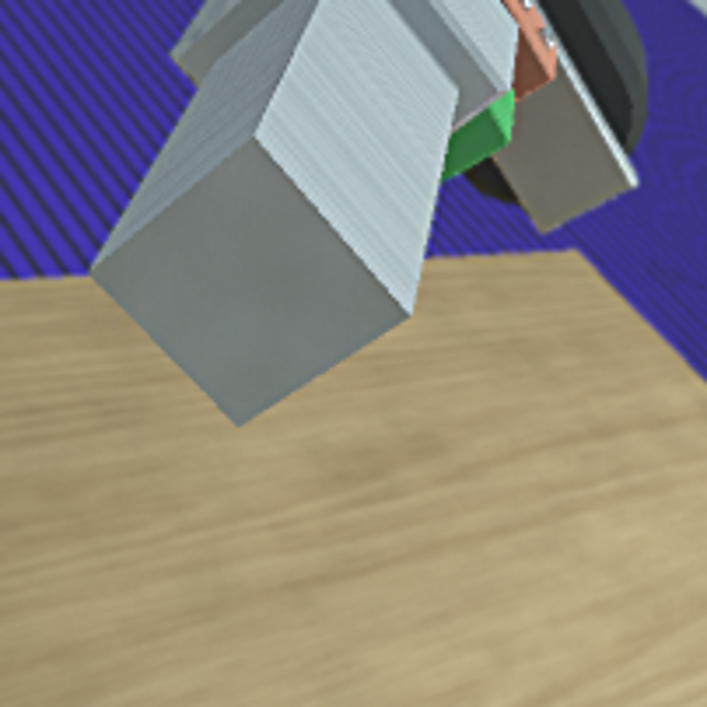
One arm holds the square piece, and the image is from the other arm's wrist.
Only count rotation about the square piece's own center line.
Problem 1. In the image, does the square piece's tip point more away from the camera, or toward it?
toward
